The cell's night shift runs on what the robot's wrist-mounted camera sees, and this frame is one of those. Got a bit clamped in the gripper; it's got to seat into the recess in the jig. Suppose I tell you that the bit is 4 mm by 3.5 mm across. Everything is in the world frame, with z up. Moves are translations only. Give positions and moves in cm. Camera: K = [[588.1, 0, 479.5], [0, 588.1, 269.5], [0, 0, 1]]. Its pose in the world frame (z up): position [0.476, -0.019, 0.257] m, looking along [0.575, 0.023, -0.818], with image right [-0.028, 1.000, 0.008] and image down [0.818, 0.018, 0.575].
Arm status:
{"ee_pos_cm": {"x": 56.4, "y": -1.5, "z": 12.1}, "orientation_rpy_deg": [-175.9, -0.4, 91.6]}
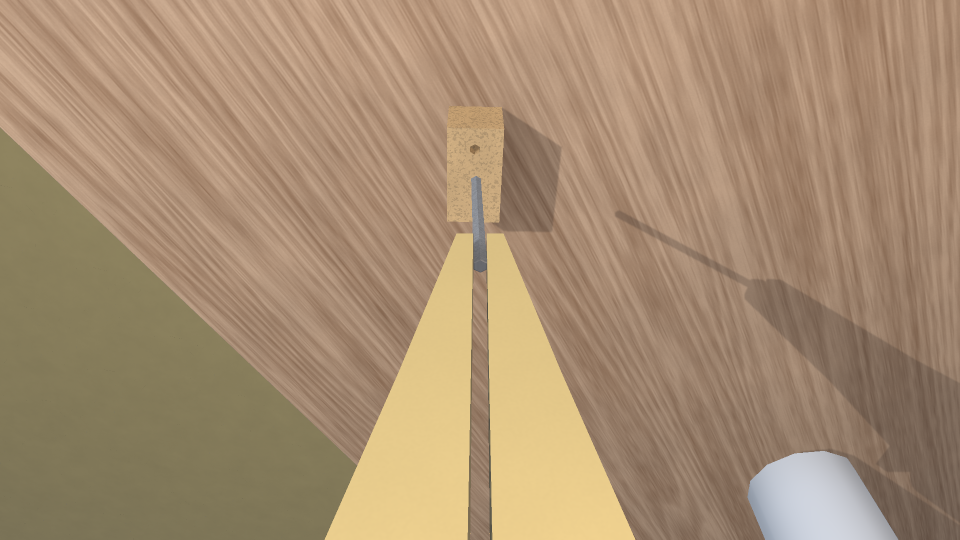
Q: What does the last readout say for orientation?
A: [-175.9, -0.4, 91.6]
